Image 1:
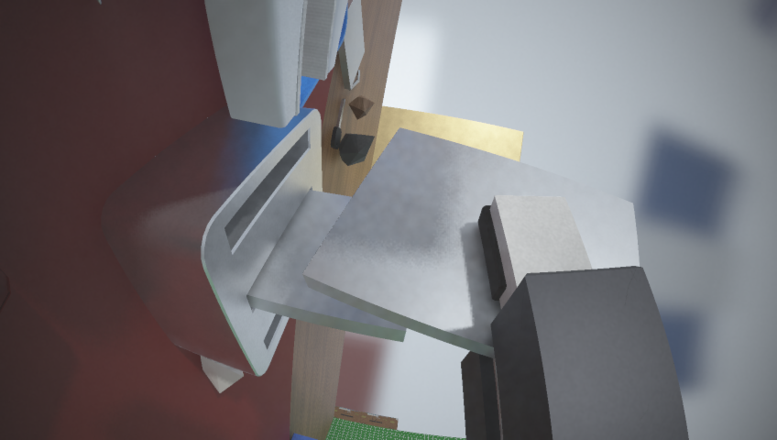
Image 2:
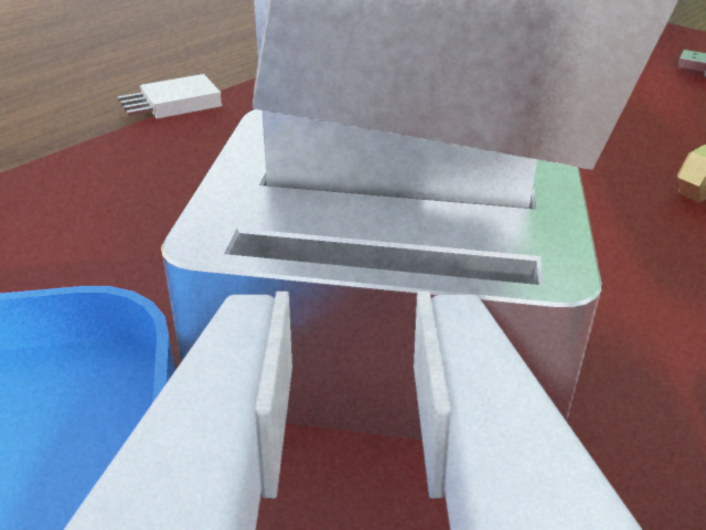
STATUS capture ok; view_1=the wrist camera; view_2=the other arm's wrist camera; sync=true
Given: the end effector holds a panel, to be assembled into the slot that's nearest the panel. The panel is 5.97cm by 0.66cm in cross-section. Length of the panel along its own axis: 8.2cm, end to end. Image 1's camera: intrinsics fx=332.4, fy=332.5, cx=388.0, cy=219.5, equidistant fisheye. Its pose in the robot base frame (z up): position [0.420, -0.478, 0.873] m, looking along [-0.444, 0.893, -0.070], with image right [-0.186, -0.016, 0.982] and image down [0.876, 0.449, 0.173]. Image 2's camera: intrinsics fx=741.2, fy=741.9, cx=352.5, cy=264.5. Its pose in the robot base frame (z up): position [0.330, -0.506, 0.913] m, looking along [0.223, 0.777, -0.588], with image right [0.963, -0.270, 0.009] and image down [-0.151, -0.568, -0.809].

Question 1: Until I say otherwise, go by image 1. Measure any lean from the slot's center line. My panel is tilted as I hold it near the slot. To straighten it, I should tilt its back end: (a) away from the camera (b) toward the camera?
a
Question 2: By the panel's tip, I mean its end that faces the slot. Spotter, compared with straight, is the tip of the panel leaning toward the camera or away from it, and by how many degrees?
Away from the camera, 11°
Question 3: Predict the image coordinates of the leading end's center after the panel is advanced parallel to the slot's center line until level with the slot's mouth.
(265, 179)
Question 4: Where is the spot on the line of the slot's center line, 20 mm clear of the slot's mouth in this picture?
(334, 187)
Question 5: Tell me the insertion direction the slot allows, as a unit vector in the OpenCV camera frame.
[-0.98, -0.17, 0.07]
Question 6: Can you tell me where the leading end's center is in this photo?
(359, 194)
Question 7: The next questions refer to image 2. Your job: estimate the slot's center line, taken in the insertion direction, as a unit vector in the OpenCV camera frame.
[-0.01, 0.81, 0.59]
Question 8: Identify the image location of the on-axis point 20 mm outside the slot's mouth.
(385, 166)
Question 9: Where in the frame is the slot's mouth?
(382, 255)
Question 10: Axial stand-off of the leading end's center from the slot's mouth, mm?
29.6 mm
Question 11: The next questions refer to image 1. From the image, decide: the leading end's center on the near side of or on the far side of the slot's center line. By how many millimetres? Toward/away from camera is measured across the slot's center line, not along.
8.5 mm to the near side
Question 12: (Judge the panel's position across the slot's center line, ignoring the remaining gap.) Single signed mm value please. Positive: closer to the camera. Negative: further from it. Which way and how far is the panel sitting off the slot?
8.5
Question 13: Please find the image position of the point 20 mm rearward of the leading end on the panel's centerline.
(427, 216)
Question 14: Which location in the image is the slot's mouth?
(276, 178)
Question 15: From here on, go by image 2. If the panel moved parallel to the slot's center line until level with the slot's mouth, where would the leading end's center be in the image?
(417, 271)
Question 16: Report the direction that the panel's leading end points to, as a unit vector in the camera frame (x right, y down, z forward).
[-0.23, 0.77, 0.60]
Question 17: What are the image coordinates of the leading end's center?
(427, 131)
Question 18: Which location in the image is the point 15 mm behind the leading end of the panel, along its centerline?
(455, 48)
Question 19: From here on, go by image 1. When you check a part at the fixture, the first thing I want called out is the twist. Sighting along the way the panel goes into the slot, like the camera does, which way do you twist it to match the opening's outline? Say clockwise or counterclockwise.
clockwise
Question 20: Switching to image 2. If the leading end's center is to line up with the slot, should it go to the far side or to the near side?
far side
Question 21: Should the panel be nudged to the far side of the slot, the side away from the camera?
Yes
